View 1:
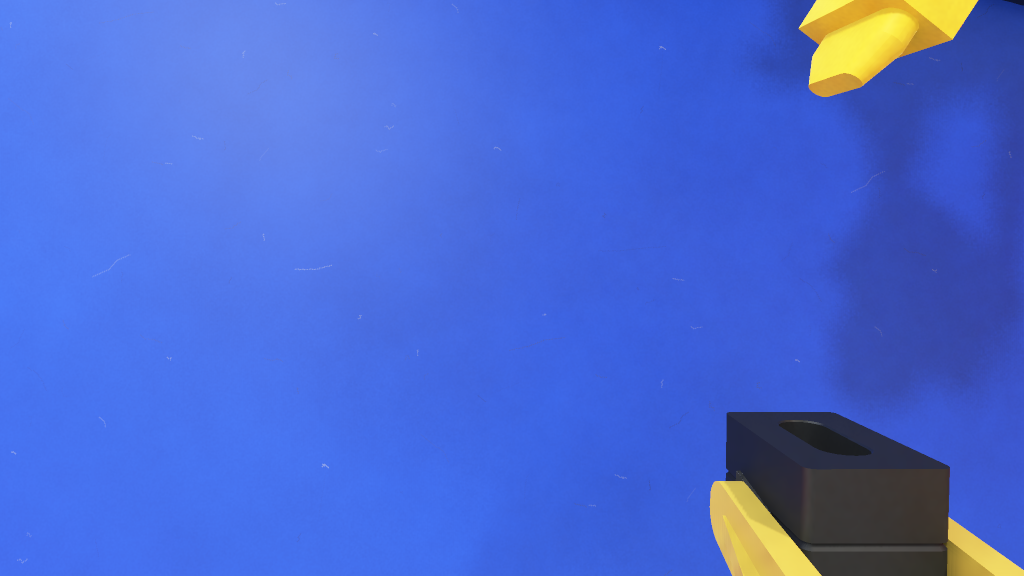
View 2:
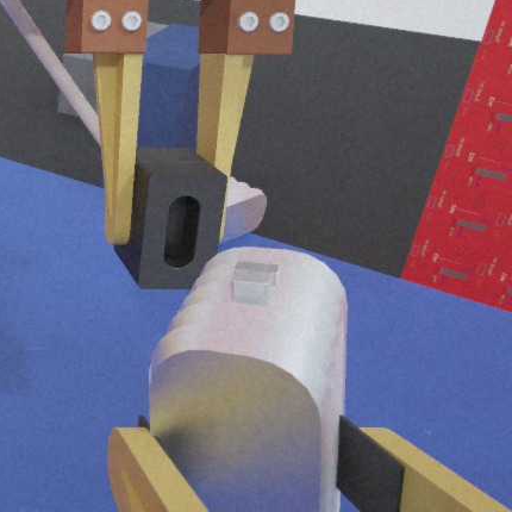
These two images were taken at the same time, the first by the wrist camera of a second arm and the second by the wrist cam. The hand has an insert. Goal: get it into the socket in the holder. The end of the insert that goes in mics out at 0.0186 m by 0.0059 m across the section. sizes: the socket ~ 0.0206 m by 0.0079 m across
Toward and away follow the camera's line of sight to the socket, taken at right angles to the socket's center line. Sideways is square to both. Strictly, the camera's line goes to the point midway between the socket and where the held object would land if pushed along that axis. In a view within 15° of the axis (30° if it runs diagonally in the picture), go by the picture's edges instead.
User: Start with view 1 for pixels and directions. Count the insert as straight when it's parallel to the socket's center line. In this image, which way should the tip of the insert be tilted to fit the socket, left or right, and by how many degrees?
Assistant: Right, 29 degrees

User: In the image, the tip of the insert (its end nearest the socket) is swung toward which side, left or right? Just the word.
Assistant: left

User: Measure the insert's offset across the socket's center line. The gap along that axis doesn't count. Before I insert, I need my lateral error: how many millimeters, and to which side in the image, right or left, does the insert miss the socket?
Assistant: 0.8 mm, right

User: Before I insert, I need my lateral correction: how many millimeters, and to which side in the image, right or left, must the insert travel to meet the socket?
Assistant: 0.8 mm, left

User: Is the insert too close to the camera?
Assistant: Yes.

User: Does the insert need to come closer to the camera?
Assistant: No.
